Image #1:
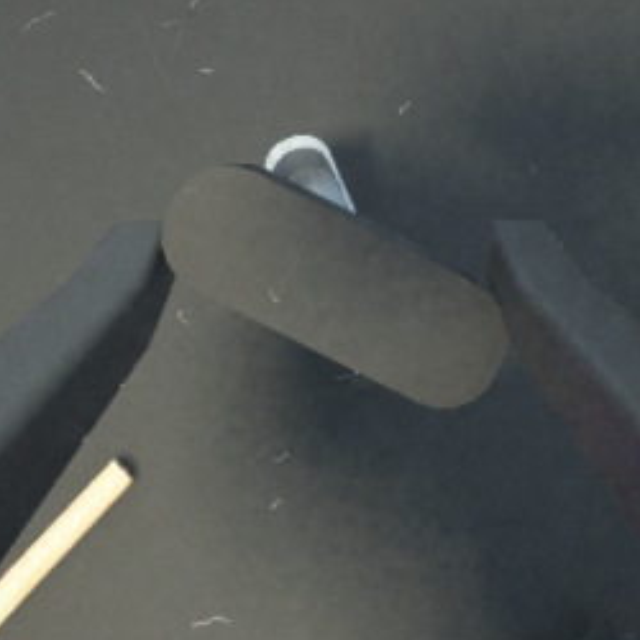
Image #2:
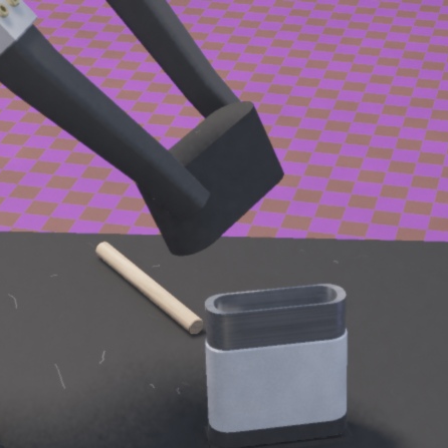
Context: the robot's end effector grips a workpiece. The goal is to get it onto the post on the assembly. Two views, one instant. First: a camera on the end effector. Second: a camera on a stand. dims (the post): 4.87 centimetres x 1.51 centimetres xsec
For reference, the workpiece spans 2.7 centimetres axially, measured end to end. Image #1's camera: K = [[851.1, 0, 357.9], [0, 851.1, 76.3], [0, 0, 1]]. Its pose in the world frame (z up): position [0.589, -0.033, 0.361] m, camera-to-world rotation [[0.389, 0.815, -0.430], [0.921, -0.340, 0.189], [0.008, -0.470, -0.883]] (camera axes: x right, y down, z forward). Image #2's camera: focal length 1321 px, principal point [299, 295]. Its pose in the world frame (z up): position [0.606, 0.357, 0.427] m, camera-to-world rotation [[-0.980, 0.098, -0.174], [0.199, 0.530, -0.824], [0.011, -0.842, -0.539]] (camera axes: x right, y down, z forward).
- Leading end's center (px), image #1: [334, 262]
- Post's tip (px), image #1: [327, 234]
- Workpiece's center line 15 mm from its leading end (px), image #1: [334, 274]
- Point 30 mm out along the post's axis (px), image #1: [308, 190]
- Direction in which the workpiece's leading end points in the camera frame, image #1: [-0.03, 0.09, 1.00]
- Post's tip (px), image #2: [275, 298]
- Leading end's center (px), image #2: [228, 211]
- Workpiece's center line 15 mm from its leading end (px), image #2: [210, 172]
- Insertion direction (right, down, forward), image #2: [0.01, 0.89, 0.46]
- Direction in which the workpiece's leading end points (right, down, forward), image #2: [0.37, 0.81, 0.45]
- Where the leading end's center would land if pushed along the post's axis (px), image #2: [231, 302]
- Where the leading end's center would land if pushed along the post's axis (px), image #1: [351, 300]
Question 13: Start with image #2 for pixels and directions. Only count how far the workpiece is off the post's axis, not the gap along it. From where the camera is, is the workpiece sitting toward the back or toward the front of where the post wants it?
front
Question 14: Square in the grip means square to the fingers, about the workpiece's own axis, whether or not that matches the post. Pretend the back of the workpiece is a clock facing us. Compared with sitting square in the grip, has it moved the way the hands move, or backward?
It has moved the way the hands move, 26°.
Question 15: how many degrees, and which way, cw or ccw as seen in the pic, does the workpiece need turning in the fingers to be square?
26° ccw
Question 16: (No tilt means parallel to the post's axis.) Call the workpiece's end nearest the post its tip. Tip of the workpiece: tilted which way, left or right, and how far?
22° to the right
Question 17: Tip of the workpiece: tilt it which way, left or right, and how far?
22° to the left
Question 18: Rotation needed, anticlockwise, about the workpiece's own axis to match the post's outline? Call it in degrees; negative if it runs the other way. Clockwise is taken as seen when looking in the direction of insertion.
-40
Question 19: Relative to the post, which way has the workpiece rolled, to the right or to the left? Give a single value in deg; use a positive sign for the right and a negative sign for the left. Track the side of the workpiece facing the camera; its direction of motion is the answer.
+40
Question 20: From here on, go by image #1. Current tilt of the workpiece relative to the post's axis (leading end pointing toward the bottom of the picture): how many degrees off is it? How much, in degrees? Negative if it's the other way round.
-21
